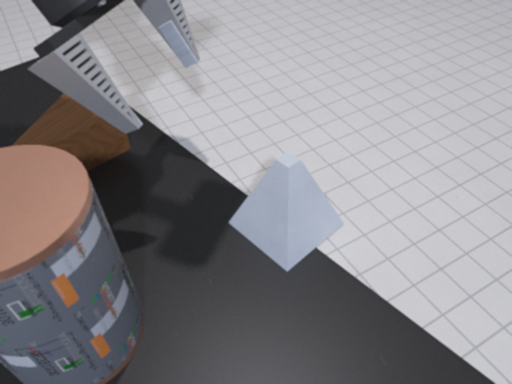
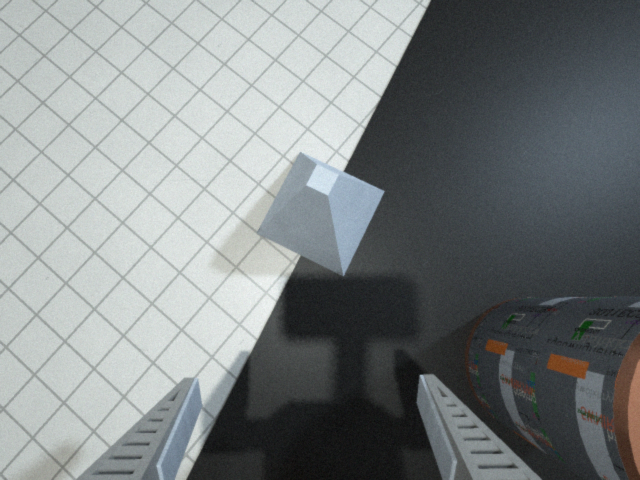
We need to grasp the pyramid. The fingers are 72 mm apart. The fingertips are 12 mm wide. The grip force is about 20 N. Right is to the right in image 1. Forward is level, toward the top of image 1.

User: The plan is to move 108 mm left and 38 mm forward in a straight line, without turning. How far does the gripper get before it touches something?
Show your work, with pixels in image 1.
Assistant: Path of the gripper's tip: [166, 93] to [18, 66]
Height above the table: 88 mm to 88 mm
Nothing is in the way.
Answer: All the way
